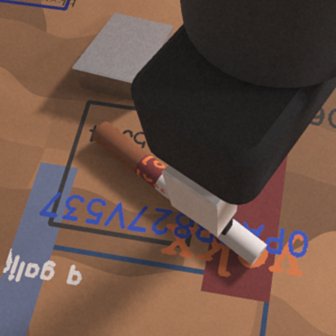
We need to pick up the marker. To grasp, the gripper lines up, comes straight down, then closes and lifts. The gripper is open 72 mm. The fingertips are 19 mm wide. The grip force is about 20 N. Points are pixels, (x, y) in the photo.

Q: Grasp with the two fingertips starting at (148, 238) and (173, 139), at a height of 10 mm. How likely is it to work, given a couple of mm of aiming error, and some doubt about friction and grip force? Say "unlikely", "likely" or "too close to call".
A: too close to call
